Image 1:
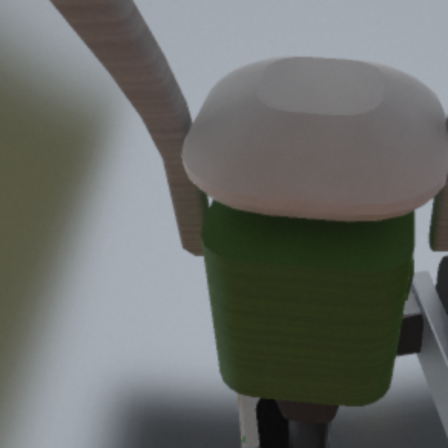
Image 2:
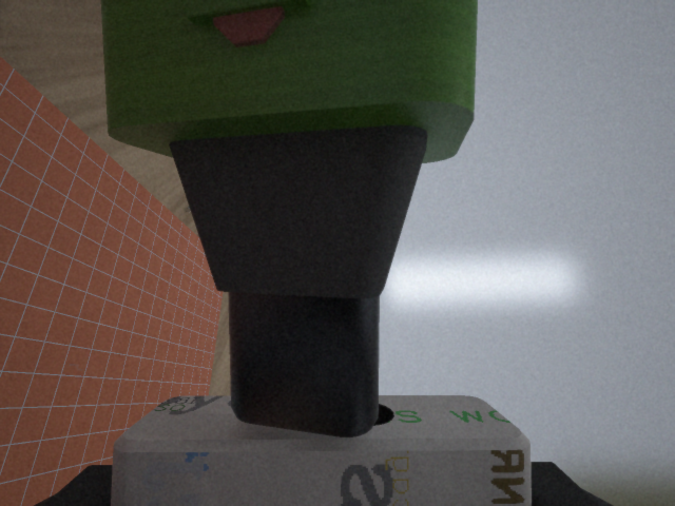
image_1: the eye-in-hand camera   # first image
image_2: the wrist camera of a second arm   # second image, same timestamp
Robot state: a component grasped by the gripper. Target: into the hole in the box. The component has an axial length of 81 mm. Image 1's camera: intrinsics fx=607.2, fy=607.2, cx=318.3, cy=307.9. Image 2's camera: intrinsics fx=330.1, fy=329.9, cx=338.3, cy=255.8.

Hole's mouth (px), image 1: (279, 430)
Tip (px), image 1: (311, 428)
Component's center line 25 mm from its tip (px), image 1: (313, 356)
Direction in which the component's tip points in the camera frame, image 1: [-0.02, 0.71, 0.70]
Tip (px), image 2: (303, 414)
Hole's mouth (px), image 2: (325, 412)
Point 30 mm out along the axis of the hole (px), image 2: (327, 240)
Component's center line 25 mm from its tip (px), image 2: (301, 248)
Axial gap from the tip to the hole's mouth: 3.0 mm
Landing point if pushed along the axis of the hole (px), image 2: (302, 434)
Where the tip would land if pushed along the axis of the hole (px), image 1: (313, 435)

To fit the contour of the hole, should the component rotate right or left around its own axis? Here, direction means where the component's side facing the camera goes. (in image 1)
Right

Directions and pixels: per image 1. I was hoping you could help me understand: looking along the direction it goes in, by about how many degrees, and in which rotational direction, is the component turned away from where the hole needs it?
15° clockwise

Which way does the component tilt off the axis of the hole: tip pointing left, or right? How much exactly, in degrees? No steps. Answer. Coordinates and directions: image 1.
8° left

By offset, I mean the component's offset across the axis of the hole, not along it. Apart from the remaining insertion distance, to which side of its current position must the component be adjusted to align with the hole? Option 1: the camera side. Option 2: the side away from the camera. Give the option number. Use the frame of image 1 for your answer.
2

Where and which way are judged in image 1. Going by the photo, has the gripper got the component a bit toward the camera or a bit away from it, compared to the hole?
A bit toward the camera, 3.7 mm.

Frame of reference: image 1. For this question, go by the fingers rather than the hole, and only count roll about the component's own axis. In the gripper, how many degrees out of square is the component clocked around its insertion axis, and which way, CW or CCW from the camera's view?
6° CW

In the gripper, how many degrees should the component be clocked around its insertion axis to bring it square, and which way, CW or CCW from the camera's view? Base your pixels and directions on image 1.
6° CCW

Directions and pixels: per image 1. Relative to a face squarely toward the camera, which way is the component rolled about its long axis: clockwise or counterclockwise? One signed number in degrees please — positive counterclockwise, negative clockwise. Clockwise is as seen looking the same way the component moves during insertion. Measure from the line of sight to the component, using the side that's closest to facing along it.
-5
